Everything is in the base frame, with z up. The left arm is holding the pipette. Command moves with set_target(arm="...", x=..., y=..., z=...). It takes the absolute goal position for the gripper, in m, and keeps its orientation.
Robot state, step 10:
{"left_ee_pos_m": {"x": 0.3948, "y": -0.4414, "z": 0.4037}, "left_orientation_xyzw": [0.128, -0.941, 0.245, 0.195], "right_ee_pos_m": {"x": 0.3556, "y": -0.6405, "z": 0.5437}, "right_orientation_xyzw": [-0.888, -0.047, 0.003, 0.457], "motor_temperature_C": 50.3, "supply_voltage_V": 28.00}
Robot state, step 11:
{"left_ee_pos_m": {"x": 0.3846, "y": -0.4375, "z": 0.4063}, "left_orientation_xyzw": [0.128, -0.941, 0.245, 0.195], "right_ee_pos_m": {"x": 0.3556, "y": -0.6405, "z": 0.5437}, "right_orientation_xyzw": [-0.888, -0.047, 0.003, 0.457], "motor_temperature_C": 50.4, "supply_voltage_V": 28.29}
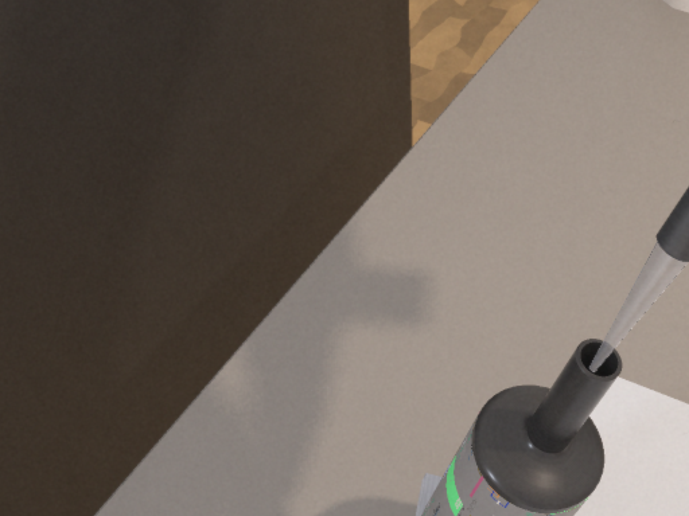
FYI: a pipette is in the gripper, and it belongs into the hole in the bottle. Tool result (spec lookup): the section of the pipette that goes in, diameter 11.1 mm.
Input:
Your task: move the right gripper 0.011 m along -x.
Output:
set_target(arm="right", x=0.3446, y=-0.6405, z=0.5437)
